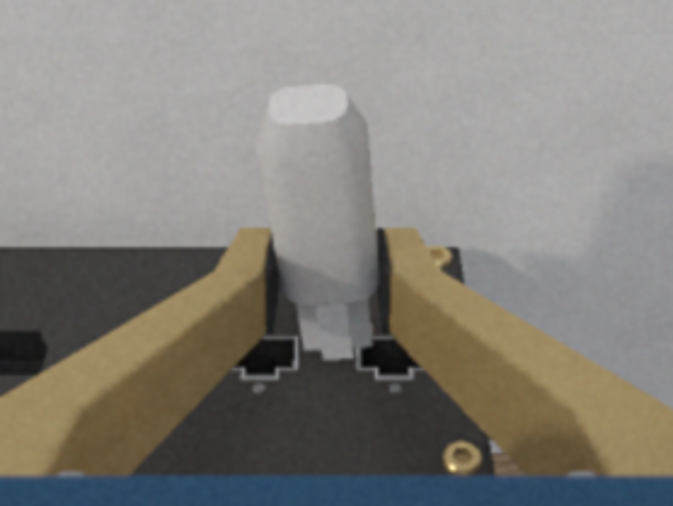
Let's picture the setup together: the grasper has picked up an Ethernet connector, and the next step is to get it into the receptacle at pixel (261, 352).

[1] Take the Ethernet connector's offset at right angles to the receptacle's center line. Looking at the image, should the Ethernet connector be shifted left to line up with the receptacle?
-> Yes
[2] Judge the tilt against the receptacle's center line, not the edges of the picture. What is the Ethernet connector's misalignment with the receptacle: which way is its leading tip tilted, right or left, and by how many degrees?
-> Right, 5 degrees
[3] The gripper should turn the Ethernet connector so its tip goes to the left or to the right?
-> So the tip goes to the left.
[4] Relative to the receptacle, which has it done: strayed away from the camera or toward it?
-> toward
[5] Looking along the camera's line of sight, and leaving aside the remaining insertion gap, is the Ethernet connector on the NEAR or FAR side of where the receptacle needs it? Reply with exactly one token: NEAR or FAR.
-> NEAR
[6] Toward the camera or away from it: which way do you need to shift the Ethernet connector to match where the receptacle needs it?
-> Away
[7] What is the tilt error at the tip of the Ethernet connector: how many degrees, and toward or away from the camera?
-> 7° away from the camera
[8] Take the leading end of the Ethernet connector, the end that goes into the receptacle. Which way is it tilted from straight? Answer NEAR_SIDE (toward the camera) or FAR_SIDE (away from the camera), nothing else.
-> FAR_SIDE
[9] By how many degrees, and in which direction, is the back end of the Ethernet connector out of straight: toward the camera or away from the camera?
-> 7°, toward the camera
